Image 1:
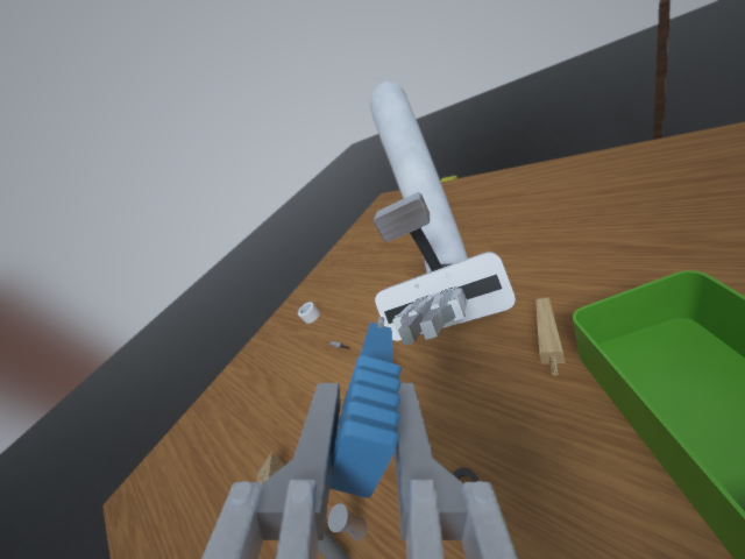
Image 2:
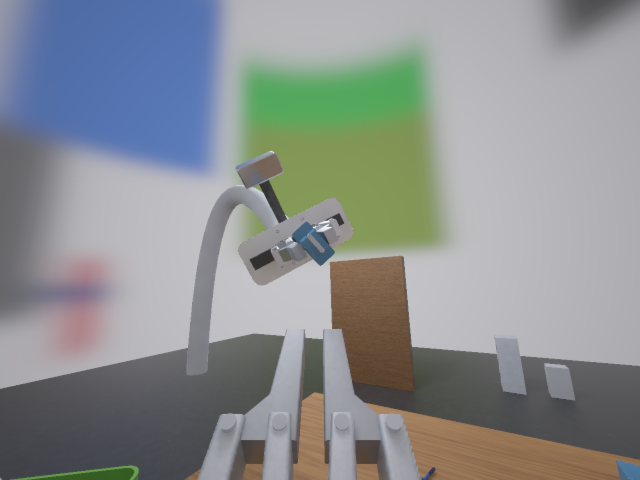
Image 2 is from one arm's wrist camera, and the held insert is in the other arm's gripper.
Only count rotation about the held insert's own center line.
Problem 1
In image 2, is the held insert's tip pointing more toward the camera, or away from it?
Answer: toward
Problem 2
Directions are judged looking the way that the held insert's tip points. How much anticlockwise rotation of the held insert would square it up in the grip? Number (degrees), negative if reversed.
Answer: 15
